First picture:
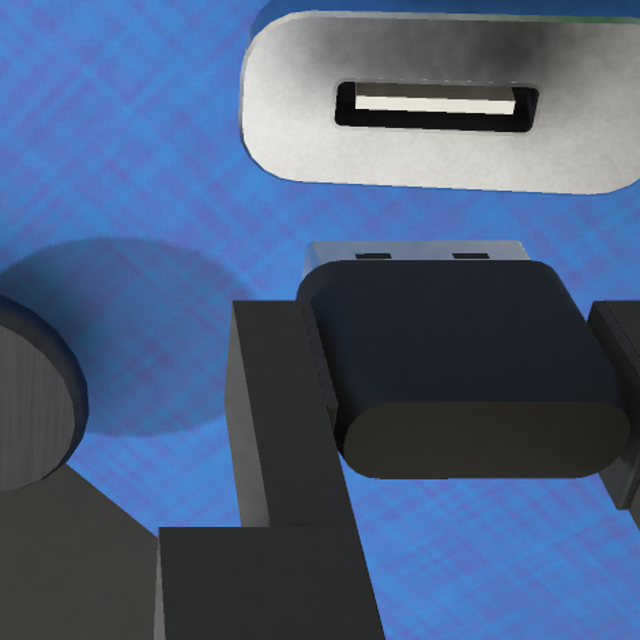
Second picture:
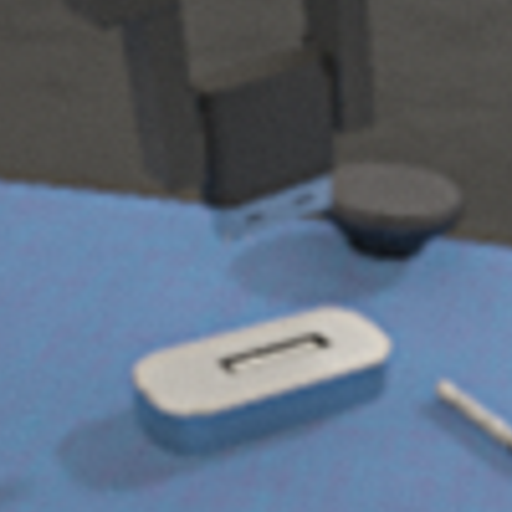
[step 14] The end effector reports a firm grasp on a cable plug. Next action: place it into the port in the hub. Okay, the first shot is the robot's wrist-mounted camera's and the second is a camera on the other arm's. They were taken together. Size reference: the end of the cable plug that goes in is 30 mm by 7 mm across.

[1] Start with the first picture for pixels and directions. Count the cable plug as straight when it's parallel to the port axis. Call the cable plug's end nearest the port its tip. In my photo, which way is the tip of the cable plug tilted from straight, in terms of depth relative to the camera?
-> Toward the camera
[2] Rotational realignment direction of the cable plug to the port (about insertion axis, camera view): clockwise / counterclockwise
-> counterclockwise
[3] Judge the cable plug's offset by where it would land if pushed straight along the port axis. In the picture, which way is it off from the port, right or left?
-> left
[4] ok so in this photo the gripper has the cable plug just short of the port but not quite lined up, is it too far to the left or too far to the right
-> too far to the left
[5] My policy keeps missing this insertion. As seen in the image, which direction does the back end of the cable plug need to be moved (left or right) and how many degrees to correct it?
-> Left, 9 degrees
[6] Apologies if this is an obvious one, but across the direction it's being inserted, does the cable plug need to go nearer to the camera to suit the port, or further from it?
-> nearer
